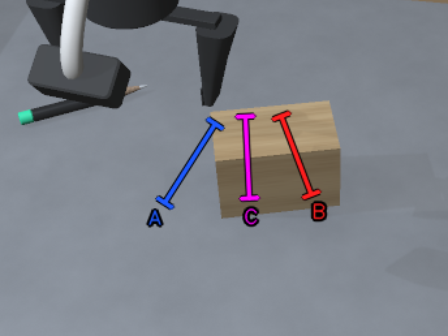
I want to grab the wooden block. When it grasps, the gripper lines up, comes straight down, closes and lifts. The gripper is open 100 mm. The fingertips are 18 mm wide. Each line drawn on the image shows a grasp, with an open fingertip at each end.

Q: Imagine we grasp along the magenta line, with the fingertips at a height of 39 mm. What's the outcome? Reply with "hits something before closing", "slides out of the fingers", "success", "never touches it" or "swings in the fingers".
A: success
